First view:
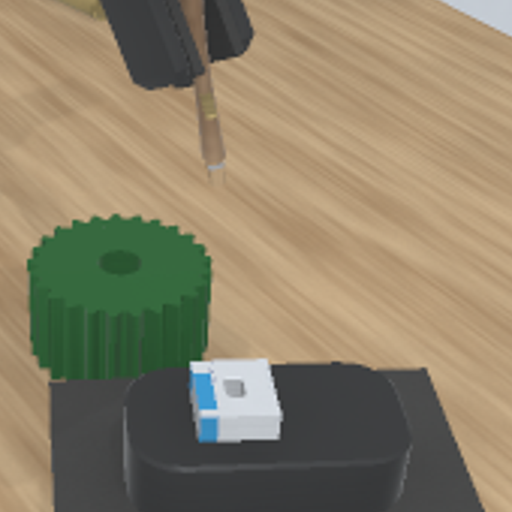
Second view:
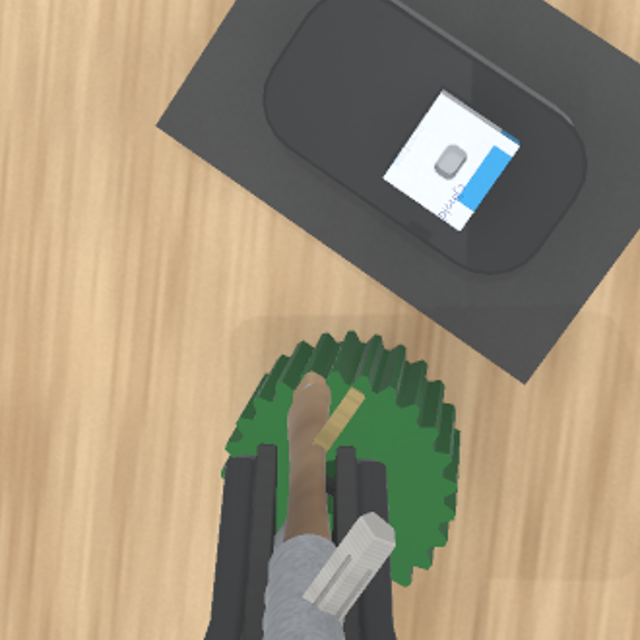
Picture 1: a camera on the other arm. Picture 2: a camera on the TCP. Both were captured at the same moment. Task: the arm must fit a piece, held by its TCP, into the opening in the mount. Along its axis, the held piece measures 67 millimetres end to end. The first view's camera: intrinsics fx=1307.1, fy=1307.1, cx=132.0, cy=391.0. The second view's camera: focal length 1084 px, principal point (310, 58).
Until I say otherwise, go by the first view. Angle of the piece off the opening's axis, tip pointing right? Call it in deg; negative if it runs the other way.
11
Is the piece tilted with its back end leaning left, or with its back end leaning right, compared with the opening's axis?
Left
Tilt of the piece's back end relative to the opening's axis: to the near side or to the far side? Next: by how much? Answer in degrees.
Near side, 1°
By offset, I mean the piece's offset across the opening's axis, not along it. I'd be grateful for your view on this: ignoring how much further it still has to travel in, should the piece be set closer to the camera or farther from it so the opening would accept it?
closer
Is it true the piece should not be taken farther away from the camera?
Yes
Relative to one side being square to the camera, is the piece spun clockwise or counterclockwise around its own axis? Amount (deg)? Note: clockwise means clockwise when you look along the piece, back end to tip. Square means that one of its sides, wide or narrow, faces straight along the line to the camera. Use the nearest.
Unclear from this view: probably between 18° clockwise and 24° counterclockwise. A closer look or another angle would help.
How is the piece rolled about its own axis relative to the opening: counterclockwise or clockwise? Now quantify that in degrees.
0°
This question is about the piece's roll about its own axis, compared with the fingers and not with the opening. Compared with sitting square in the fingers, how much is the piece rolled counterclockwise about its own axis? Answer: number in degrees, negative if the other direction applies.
-31
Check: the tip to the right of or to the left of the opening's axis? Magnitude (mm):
Left, 5.5 mm
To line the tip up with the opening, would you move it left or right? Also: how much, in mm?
Right, 5.5 mm
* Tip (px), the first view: (217, 179)
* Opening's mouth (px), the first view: (234, 387)
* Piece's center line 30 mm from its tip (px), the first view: (192, 11)
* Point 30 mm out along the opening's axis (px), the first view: (248, 228)
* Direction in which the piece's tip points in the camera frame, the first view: [0.17, 0.76, 0.63]
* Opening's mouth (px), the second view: (450, 162)
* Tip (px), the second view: (309, 387)
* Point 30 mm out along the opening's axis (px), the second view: (440, 206)
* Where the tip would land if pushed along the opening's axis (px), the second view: (334, 333)
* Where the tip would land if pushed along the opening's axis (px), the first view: (210, 283)
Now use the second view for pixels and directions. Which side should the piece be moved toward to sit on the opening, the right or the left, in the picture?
right
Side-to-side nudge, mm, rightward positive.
16.1 mm
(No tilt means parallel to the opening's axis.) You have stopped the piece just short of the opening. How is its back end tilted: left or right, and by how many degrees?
Right, 9°
